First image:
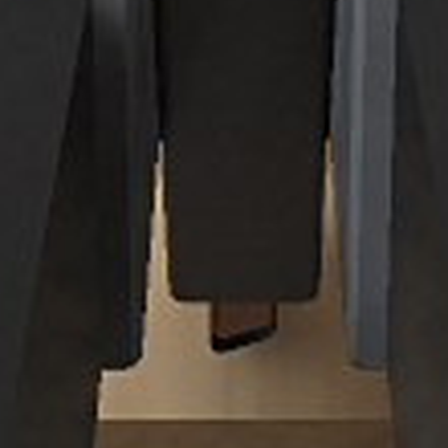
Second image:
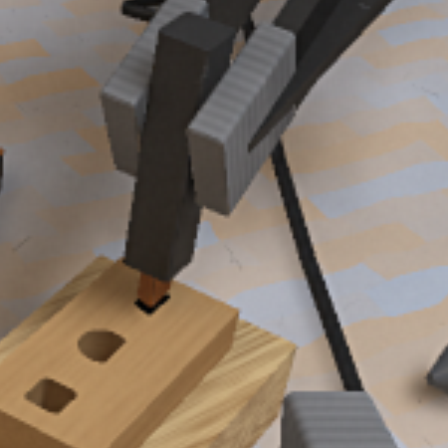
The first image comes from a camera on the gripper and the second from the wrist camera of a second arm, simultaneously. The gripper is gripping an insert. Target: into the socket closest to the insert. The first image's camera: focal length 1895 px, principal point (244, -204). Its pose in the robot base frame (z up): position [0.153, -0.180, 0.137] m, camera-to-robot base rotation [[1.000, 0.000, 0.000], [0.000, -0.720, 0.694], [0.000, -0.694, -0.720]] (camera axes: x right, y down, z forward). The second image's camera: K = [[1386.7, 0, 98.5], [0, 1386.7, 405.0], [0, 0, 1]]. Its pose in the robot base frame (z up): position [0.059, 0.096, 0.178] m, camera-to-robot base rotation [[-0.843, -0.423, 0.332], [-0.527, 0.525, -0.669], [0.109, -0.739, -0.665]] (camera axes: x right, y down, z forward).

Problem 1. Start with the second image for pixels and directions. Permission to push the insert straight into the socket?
Yes. It's lined up and straight, so slide it straight in.
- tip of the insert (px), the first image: (244, 291)
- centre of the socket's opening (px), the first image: (243, 299)
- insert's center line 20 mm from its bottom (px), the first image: (244, 141)
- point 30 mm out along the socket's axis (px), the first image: (243, 63)
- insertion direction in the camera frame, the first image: [0.00, 0.69, 0.72]
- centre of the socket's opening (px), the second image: (150, 301)
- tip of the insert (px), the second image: (152, 294)
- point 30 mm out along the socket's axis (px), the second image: (172, 175)
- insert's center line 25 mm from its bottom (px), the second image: (170, 189)
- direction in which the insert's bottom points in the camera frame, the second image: [-0.11, 0.74, 0.66]
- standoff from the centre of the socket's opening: 2 mm
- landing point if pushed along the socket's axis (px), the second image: (150, 300)
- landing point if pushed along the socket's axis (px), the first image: (244, 301)
